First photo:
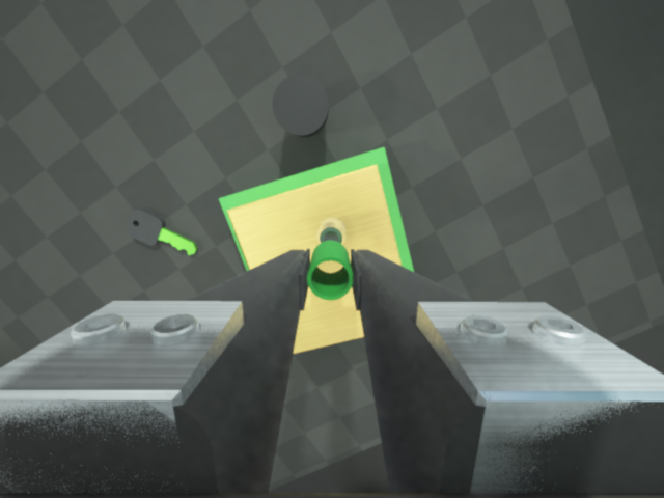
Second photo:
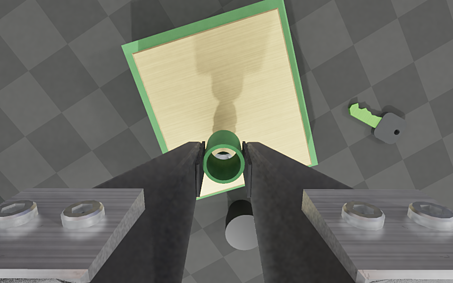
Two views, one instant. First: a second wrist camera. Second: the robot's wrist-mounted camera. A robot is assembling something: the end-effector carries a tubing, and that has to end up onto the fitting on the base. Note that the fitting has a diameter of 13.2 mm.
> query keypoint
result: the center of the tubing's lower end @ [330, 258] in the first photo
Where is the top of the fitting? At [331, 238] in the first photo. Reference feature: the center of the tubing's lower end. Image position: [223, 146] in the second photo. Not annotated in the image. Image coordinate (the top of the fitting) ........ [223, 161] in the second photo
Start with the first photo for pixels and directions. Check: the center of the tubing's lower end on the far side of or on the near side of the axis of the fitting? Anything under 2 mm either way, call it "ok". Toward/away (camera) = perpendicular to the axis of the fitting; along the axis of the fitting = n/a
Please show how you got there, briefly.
The first photo: leading end at [330, 258], fitting at [331, 238]
The second photo: leading end at [223, 146], fitting at [223, 161]
Let g be the gap along the axis, d the offset away from the first photo's camera, and s the offset to the right in the first photo
s ≈ 1.1 mm
In the first photo it looks 8.7 mm out along the axis: 0.23 g + 0.97 d - 0.02 s = 8.7
In the second photo it looks -7.2 mm out along the axis: 0.34 g - 0.91 d - 0.24 s = -7.2
Solving: g = 2.2 mm, d = 8.5 mm
Answer: far side

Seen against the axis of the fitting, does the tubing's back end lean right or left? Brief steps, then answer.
Leading end at [330, 258]
20 mm back along its center line: [330, 273]
If it were straight, that would be at [328, 273]
The difference has a component of 2.2 px right
At about 2.65 px/mm, that's 2.2 / 2.65 = 0.8 mm
Its back end leans asin(0.8 / 20) = 2° that way, so its leading end points left
Answer: right
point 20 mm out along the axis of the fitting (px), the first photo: [328, 250]
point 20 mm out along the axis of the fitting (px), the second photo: [224, 176]
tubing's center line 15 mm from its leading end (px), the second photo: [223, 155]
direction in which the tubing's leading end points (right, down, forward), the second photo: [0.00, -0.26, 0.96]
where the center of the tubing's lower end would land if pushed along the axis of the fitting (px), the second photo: [223, 144]
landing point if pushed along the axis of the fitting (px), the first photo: [330, 256]
